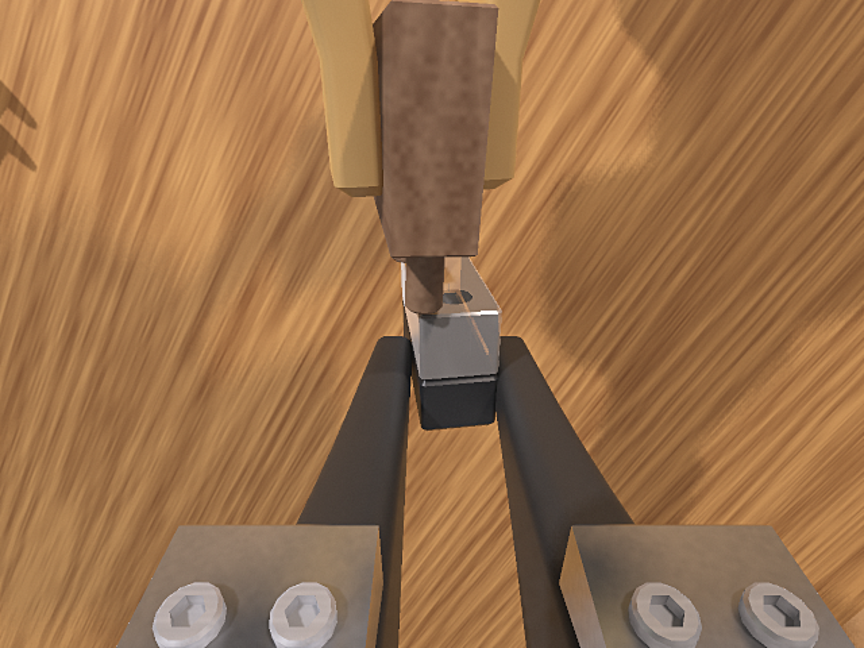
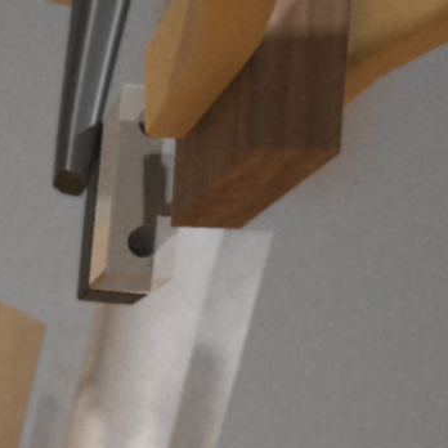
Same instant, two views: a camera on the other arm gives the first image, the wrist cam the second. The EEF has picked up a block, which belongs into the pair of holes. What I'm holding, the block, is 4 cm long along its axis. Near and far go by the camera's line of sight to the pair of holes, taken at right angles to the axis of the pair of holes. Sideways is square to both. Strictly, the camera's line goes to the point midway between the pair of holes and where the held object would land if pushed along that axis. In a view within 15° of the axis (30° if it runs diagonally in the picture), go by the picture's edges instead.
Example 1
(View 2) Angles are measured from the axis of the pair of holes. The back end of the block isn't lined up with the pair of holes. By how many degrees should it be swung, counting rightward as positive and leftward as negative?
+2.3°

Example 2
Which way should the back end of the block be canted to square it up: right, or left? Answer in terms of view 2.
It should be canted right.

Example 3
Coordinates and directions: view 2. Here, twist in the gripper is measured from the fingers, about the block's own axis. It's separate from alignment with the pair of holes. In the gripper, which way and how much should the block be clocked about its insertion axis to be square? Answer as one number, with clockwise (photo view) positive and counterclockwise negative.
-3.1°

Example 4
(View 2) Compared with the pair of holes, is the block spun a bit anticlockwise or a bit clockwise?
anticlockwise

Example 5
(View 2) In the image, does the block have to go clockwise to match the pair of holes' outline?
Yes.

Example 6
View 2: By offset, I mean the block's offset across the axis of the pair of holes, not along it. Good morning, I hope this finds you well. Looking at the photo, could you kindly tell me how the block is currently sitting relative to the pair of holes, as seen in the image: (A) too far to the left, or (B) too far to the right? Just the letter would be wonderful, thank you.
B

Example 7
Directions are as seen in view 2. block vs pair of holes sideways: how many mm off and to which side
1.3 mm, right

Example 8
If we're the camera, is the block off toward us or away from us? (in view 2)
away from us

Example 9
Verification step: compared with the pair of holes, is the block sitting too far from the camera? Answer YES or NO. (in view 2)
YES

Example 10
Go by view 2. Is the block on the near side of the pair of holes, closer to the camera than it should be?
No
